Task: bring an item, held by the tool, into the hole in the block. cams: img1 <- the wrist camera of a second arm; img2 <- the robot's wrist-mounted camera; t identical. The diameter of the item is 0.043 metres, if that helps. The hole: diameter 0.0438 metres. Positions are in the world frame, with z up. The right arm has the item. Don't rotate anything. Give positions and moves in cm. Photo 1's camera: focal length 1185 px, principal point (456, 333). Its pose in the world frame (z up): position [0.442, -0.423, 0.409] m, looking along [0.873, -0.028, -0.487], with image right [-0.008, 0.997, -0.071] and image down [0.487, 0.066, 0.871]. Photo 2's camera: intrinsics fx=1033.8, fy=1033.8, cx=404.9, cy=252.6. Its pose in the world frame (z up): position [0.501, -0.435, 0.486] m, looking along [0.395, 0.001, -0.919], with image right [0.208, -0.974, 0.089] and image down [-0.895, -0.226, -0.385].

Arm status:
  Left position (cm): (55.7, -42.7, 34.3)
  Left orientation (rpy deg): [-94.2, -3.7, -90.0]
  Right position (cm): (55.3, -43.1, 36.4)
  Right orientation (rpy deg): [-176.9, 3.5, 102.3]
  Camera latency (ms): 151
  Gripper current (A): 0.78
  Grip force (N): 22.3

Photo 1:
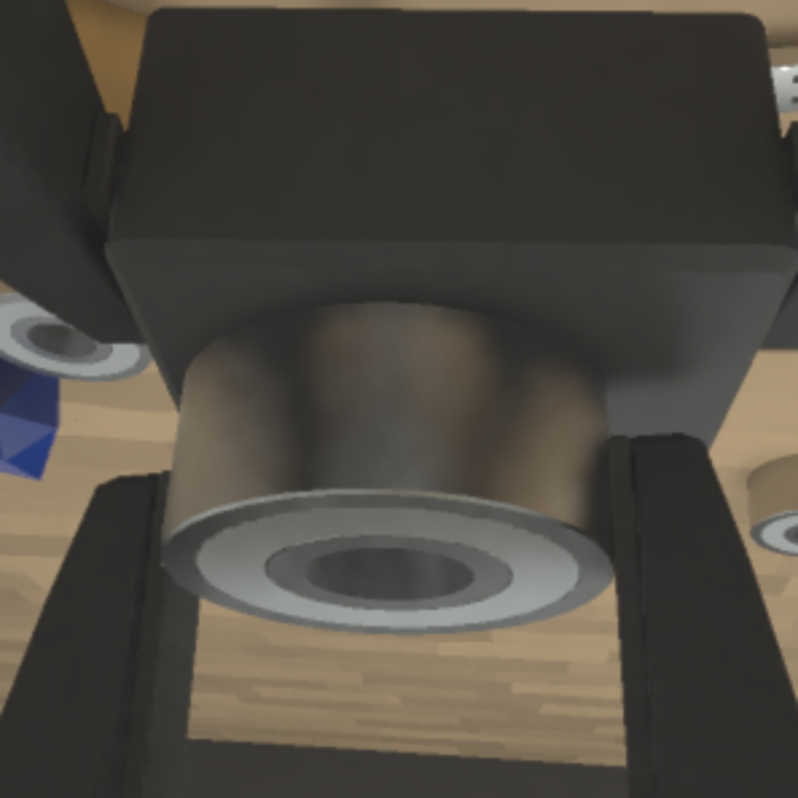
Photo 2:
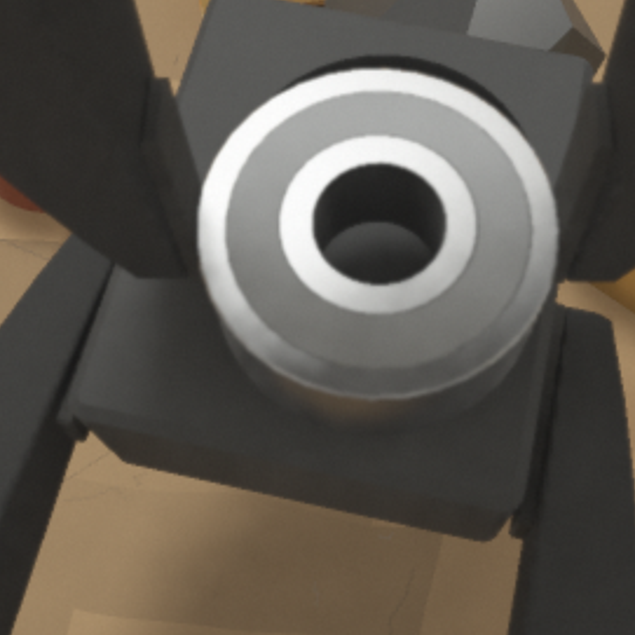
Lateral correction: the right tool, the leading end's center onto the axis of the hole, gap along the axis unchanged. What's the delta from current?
(1.5, 0.2, 0.0)
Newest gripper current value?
0.78 A
